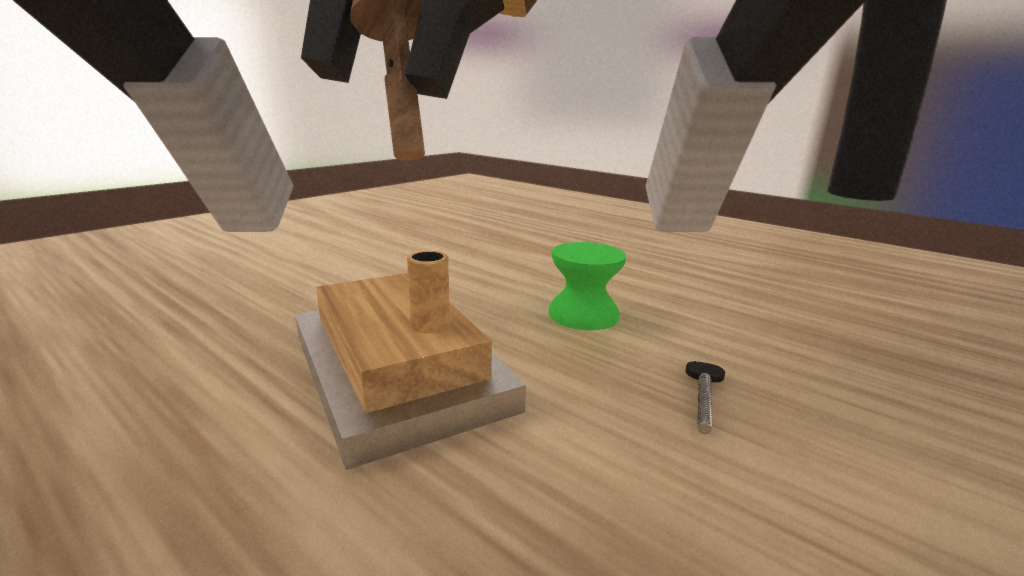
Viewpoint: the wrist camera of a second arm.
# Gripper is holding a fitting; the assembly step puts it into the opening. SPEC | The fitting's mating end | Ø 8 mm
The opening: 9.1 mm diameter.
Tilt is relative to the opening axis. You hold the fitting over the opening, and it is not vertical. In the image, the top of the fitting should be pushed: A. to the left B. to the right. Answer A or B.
B
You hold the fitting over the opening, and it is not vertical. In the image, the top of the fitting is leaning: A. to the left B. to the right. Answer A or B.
A
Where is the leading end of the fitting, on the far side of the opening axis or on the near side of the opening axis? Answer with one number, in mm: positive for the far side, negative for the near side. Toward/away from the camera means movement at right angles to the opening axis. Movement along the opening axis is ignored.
-6
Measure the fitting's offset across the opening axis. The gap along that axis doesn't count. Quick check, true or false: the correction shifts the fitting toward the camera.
False
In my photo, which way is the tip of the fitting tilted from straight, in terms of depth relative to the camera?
Toward the camera
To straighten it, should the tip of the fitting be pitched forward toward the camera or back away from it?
The tip should be pitched back away from the camera.
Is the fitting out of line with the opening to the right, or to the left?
left
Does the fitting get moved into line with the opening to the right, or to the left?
right
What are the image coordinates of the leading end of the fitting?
[409, 155]
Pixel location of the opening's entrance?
[427, 256]
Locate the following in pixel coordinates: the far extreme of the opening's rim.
[427, 251]
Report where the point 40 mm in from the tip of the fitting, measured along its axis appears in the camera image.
[391, 8]
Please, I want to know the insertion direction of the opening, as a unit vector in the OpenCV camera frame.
[-0.03, 0.93, 0.37]
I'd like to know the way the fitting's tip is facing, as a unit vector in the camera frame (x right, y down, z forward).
[0.14, 0.99, -0.07]
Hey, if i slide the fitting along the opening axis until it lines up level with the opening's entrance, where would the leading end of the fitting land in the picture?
[414, 264]
